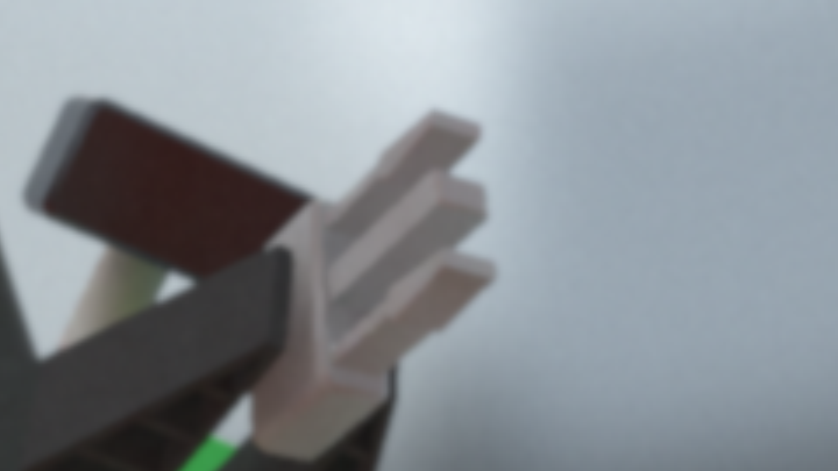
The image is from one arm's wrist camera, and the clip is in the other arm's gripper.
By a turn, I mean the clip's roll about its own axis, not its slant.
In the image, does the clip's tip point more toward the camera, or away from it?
Toward
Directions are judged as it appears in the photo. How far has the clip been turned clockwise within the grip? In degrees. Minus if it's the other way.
-11.5
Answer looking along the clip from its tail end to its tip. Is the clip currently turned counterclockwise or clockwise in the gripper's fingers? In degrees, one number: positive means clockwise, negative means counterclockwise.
+11.5
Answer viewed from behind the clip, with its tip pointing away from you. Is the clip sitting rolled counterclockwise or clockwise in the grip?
Clockwise
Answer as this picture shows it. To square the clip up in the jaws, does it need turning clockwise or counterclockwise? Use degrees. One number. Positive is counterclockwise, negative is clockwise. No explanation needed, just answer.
-11.5
